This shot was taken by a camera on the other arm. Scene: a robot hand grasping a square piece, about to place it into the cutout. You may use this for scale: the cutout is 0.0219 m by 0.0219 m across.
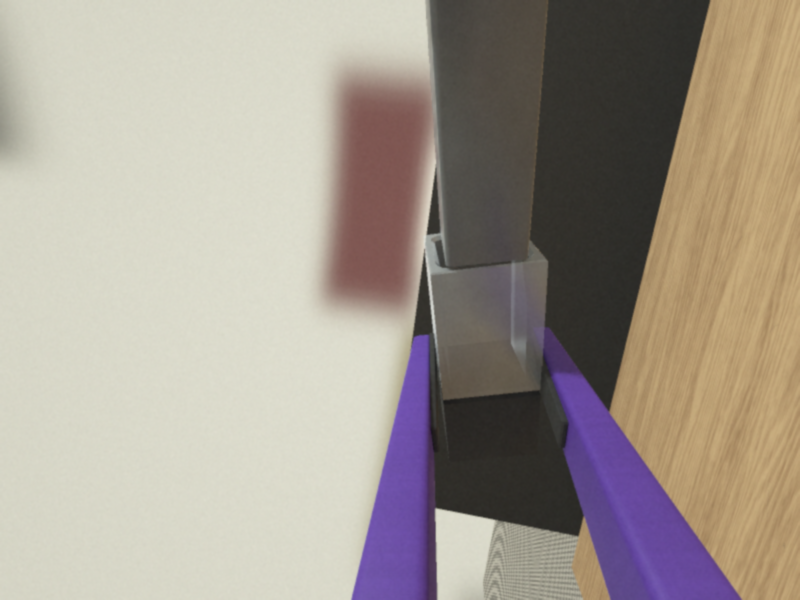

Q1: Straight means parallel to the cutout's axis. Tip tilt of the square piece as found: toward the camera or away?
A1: As found, the tip is tilted 6° away from the camera.
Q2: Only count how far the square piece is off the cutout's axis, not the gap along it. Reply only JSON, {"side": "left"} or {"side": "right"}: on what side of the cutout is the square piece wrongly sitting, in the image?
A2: {"side": "right"}
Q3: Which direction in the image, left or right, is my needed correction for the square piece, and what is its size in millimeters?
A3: Left, 1 mm
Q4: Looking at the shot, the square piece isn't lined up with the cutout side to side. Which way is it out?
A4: Right
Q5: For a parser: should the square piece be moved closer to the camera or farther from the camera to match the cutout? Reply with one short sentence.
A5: It should be moved farther from the camera.
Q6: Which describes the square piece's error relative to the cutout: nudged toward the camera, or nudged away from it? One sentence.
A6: It's nudged toward the camera.
